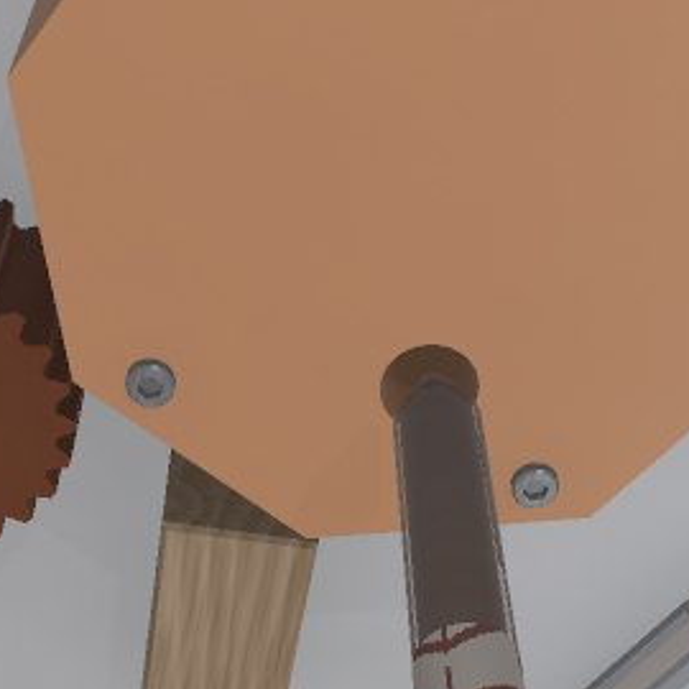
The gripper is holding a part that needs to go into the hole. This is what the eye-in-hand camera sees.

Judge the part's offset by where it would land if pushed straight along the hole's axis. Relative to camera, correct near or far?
Far
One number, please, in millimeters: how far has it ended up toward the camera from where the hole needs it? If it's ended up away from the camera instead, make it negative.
+8.8 mm
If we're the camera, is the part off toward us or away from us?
toward us
